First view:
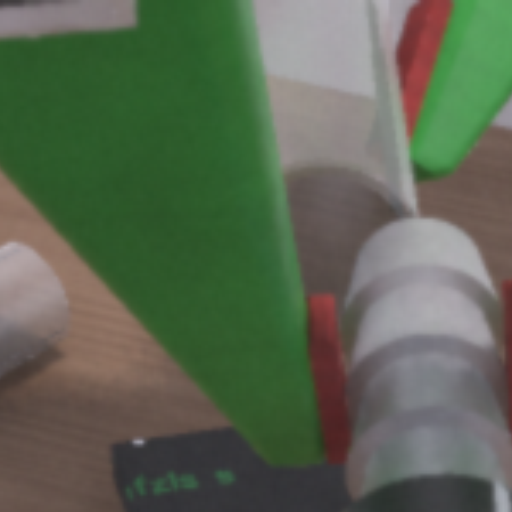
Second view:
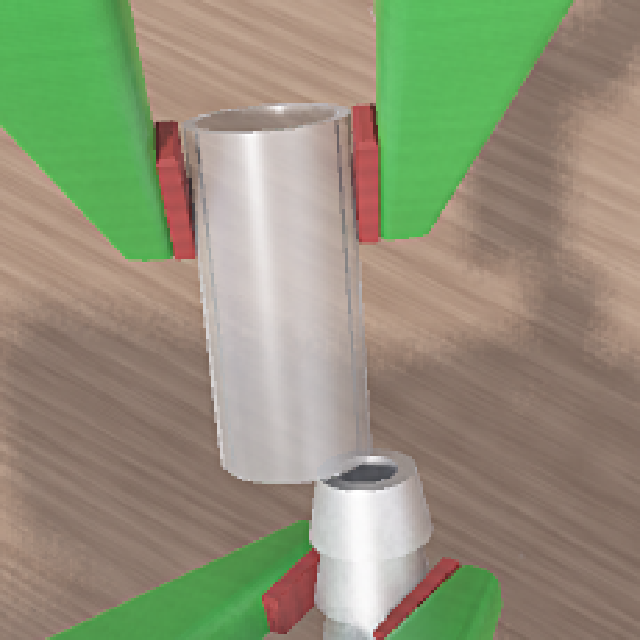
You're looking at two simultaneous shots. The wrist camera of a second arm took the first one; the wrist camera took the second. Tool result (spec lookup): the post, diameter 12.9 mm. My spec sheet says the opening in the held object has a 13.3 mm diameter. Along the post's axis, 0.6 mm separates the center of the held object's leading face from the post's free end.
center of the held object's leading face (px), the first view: (323, 252)
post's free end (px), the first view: (418, 271)
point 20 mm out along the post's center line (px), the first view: (407, 111)
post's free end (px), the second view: (366, 469)
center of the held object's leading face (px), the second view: (296, 457)
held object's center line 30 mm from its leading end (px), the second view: (268, 150)
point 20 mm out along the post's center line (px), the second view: (353, 274)
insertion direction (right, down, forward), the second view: [0.07, 0.82, 0.56]
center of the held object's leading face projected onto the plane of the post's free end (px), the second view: (297, 462)
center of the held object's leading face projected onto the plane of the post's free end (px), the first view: (323, 257)
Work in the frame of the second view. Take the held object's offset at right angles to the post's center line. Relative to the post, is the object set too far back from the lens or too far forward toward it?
Too far back from the lens, 3.0 mm.
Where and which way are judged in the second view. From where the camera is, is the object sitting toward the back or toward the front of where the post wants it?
back
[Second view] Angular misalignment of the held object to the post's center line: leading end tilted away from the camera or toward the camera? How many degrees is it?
toward, 4°
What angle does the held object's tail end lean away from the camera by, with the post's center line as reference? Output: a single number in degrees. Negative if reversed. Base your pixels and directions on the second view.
4
